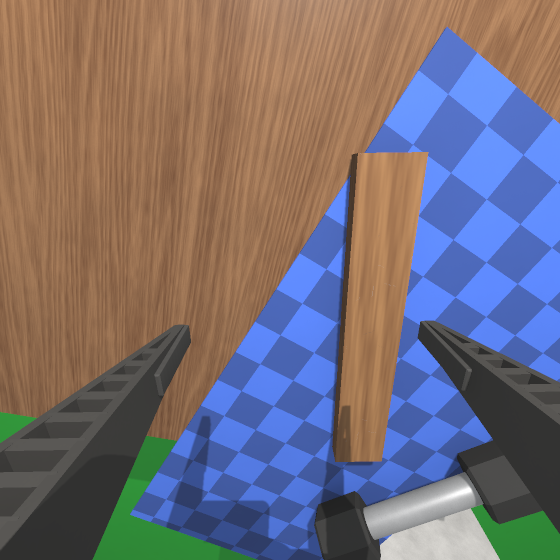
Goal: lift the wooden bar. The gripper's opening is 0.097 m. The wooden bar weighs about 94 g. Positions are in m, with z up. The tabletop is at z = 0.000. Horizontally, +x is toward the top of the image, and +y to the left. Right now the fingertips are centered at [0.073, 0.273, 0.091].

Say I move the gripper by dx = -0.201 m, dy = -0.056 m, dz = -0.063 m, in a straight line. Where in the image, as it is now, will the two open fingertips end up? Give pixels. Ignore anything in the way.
[299, 496] and [411, 494]

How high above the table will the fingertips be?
0.028 m

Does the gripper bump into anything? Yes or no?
No

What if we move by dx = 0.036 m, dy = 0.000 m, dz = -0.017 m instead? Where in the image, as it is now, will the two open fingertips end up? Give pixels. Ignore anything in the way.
[192, 241] and [414, 237]

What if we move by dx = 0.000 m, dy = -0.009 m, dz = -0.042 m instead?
[227, 293] and [400, 291]
